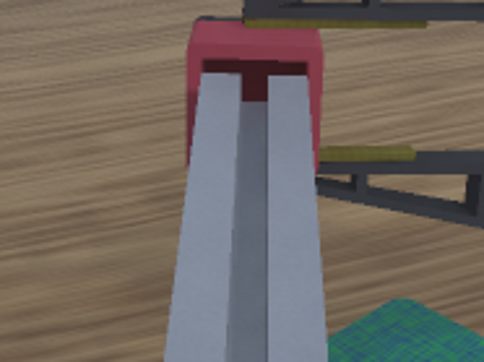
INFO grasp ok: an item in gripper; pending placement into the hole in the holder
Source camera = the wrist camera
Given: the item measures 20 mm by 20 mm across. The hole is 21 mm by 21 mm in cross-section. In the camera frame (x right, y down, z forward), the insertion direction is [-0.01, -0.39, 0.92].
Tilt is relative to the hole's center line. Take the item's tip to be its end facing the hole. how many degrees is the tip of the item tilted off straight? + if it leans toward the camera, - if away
+8°
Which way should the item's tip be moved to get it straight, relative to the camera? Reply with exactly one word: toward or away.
away
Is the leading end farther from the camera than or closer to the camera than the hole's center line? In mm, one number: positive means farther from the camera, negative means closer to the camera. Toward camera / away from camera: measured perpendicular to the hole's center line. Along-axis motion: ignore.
0.0
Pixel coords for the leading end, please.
(253, 122)
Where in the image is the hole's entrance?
(253, 111)
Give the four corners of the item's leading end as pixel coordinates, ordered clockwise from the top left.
(201, 72), (307, 76), (302, 170), (201, 167)
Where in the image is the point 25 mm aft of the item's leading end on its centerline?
(251, 183)
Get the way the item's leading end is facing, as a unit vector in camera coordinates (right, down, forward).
[-0.01, -0.52, 0.85]
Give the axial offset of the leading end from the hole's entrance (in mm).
7.4
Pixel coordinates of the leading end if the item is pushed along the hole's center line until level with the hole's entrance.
(253, 111)
